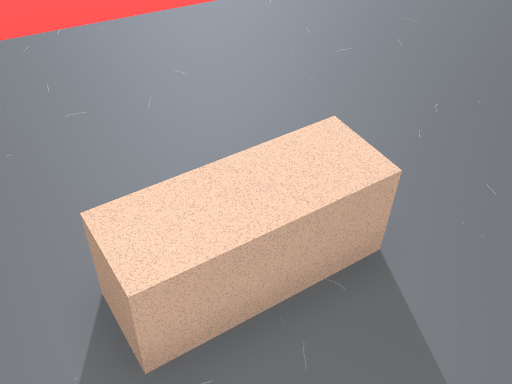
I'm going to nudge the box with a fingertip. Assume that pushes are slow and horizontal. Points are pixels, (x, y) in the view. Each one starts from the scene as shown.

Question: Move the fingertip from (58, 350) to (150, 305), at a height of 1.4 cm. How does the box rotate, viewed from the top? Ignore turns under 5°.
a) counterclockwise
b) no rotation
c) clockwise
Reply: b

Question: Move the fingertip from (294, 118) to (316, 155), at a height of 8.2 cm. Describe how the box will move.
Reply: It slides, and turns clockwise by about 15° (seen from above).

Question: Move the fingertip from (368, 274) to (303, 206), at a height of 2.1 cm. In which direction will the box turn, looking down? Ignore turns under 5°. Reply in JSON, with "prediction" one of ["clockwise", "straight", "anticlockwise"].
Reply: {"prediction": "anticlockwise"}
